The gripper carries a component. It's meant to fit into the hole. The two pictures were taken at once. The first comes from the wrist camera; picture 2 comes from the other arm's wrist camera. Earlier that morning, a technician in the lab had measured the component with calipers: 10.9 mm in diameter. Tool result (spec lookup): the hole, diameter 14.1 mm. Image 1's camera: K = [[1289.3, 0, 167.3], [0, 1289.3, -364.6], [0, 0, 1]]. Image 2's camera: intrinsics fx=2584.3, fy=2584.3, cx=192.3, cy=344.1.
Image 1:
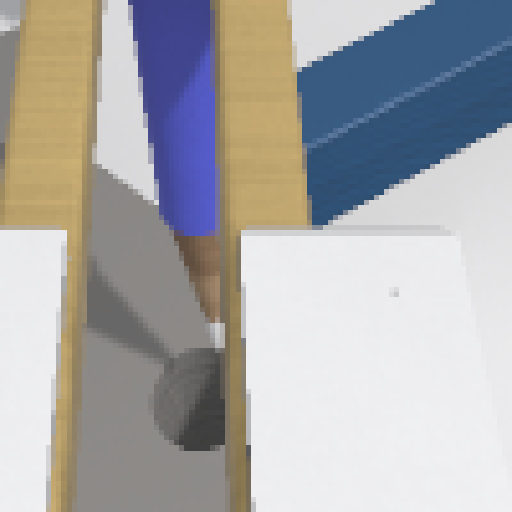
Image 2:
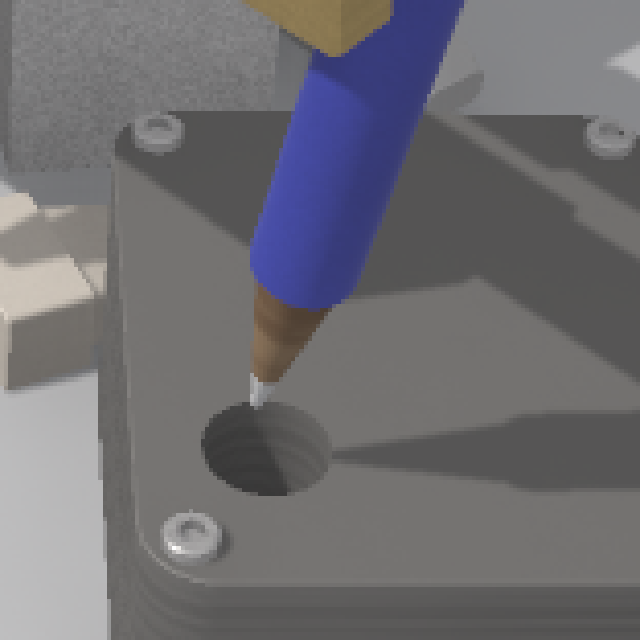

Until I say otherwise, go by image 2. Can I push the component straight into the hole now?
No. Tilt the component's upper end 7° left and 9° farther from the camera, pivoting on its lower end. Move the component 1.7 mm right and 3.6 mm farther from the camera. Then slide it straight in.
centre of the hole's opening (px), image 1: (201, 397)
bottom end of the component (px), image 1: (219, 346)
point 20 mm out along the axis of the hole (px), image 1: (179, 312)
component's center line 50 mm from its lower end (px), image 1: (178, 34)
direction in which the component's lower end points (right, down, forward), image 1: [0.11, 0.94, 0.32]
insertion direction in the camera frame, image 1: [0.16, 0.85, 0.50]
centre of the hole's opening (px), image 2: (267, 447)
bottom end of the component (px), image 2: (256, 403)
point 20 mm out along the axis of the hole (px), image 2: (284, 312)
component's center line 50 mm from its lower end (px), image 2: (366, 86)
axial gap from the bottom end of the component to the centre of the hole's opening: 10.2 mm
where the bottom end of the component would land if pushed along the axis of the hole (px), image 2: (247, 470)
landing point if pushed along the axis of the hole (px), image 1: (229, 388)
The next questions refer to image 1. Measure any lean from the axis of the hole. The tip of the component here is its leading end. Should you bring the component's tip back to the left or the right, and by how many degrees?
The right, 5°
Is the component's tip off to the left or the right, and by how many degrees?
The left, 5°
